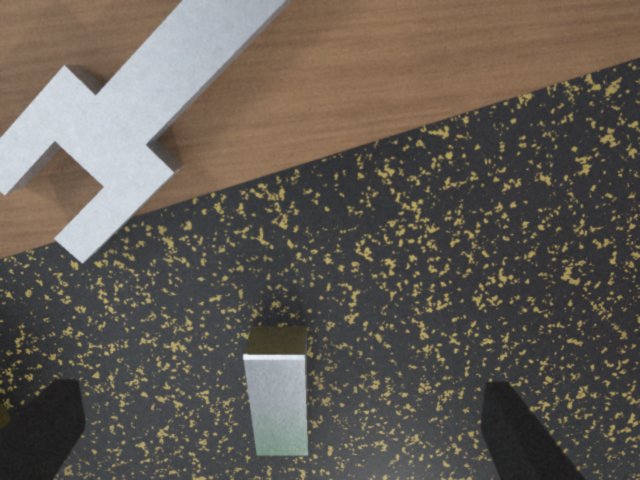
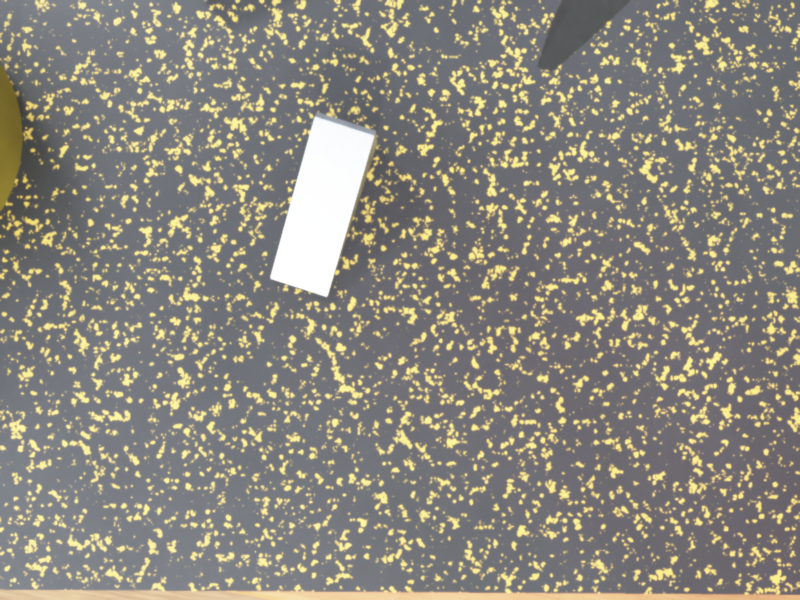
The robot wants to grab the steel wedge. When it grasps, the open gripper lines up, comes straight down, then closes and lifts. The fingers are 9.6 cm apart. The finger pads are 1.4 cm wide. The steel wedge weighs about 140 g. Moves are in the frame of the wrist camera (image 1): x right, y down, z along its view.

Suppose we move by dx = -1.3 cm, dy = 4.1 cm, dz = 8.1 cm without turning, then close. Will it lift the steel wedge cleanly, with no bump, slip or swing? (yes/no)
no
